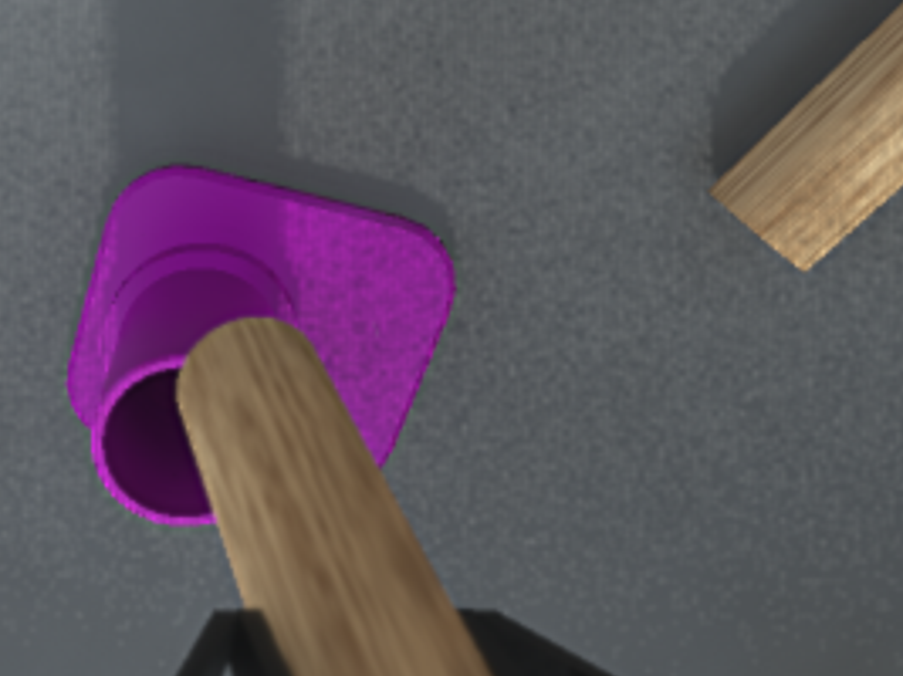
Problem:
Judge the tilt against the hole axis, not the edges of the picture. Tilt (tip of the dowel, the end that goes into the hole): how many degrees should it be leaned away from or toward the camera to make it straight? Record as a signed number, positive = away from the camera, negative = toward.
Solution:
5°
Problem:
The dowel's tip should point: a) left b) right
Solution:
b
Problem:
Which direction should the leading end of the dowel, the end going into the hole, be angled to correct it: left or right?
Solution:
right
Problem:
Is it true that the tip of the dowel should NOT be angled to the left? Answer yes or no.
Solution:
yes
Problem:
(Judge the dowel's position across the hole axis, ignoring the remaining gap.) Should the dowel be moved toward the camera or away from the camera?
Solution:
away from the camera
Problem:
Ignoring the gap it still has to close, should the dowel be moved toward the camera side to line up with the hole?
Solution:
No
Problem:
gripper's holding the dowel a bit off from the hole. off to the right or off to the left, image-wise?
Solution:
to the right
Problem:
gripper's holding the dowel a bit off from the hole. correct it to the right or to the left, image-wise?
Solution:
to the left
